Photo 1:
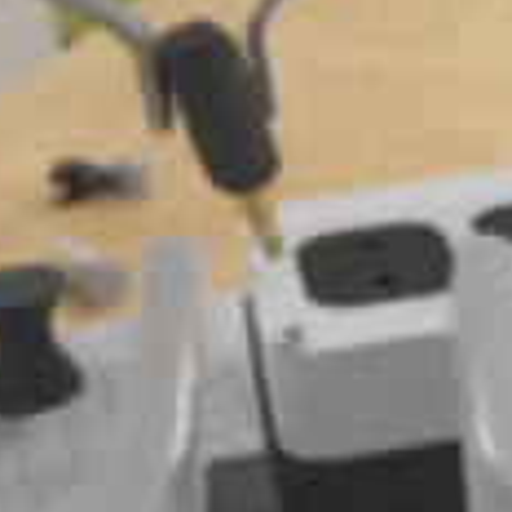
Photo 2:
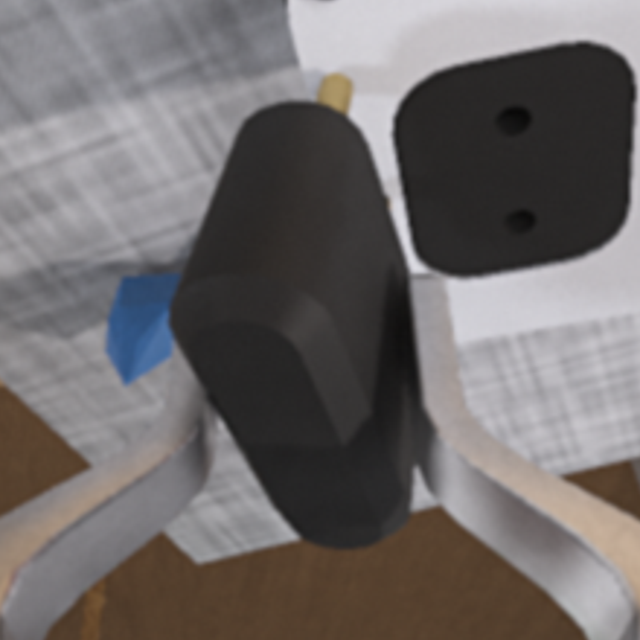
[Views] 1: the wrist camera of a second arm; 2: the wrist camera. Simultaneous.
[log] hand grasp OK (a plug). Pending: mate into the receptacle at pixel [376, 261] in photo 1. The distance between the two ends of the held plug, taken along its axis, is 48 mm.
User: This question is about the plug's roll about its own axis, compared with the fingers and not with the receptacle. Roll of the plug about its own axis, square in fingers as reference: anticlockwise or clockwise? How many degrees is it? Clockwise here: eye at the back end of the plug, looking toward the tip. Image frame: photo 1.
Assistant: 18 degrees anticlockwise

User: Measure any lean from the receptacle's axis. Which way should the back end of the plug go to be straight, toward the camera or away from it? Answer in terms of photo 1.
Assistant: Toward the camera, by 3°.

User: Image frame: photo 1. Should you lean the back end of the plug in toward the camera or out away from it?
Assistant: toward

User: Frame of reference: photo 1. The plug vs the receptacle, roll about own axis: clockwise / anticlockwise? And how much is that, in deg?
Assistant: 6 degrees anticlockwise

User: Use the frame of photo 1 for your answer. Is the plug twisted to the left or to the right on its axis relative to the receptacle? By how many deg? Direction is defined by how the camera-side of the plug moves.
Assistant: 6 degrees right

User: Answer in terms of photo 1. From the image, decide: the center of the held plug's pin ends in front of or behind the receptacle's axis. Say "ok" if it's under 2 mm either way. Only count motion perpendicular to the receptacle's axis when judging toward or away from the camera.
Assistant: behind

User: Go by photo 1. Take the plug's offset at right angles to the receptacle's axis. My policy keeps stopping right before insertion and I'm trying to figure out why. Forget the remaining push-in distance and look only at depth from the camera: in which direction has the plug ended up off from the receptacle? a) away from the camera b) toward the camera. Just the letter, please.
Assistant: a

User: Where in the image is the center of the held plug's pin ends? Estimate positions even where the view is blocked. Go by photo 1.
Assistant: [269, 245]

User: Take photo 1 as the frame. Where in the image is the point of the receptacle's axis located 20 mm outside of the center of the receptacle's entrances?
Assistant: [366, 170]

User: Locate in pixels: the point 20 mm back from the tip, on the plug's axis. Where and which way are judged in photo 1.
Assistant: [237, 159]

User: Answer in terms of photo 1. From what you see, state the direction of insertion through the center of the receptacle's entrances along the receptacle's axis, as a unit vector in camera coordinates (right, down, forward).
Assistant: [0.12, 0.94, 0.33]

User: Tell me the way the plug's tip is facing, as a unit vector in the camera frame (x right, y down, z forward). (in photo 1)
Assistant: [0.32, 0.91, 0.28]

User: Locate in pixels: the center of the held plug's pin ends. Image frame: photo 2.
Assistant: [357, 145]

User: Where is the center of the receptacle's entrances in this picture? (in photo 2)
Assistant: [516, 174]

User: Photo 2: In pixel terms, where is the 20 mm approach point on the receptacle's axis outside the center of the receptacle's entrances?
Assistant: [552, 276]

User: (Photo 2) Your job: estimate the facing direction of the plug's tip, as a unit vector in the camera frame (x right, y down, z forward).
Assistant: [0.17, -0.65, 0.74]

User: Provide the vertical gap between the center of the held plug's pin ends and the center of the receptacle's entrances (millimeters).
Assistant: 2.3

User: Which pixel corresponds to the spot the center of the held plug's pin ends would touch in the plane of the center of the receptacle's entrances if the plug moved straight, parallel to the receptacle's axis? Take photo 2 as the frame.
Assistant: [356, 135]

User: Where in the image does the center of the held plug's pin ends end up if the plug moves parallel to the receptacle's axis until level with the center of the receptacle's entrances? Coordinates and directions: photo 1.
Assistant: [270, 255]
